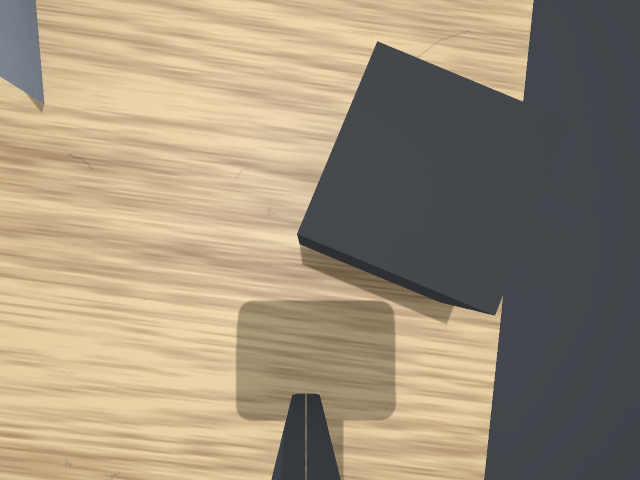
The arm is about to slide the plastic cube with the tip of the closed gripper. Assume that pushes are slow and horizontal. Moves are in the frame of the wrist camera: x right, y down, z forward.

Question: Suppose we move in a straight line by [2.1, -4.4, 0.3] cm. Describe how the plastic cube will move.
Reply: It slides along with almost no turn.
